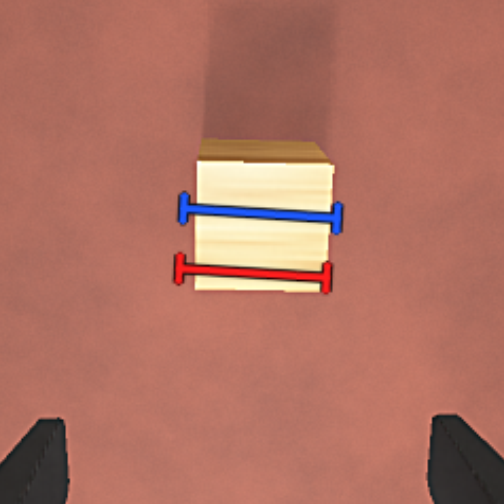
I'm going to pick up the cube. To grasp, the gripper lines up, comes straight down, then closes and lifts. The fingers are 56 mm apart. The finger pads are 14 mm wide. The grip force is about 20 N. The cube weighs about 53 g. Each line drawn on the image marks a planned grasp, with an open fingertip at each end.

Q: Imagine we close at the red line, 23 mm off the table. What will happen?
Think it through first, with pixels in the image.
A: Open fingertips: (179, 268) and (326, 277)
Way in: clear.
The fingers overlap it by 22 mm from their tips.
Width at the pads: 44 mm
Once gripped, the pads press on it head-on.
Weight: about 53 g
Center of mass: (258, 209), 22 mm horizontally from the middle of where it's gripped
The pads can hold that.
Answer: It's held firmly, and lifts cleanly.
